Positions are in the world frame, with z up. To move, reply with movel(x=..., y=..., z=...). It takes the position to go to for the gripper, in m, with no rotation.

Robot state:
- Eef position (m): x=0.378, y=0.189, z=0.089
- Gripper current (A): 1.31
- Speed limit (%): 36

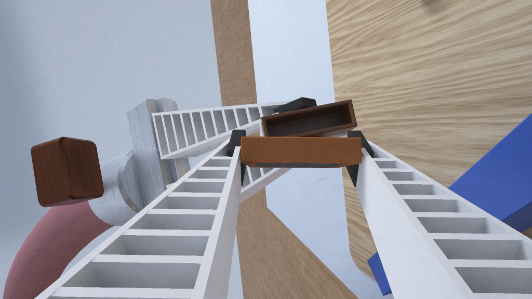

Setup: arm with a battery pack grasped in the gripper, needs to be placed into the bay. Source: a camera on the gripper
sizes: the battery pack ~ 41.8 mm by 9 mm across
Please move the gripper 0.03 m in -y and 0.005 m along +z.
movel(x=0.378, y=0.159, z=0.094)
